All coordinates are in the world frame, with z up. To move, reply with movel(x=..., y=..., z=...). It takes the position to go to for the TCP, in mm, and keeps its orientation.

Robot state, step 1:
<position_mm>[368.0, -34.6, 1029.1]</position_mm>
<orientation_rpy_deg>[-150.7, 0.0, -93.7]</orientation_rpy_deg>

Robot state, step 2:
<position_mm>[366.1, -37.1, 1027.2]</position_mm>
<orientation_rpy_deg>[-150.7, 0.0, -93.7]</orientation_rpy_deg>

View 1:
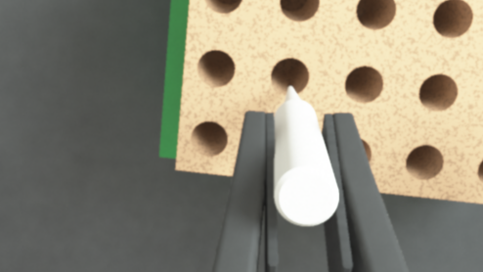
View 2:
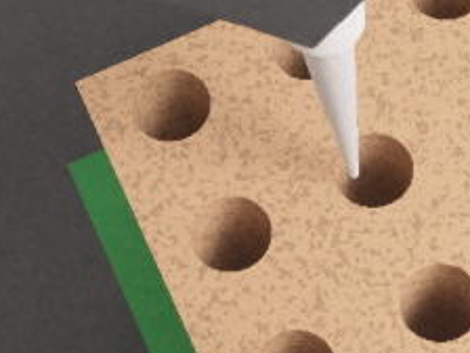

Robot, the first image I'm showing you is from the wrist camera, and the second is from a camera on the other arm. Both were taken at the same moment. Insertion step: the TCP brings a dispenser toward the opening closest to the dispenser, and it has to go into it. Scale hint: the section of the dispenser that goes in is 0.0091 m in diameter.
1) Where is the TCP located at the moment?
[366.1, -37.1, 1027.2]

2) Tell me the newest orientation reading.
[-150.7, 0.0, -93.7]

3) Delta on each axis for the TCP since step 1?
[-1.9, -2.5, -1.9]
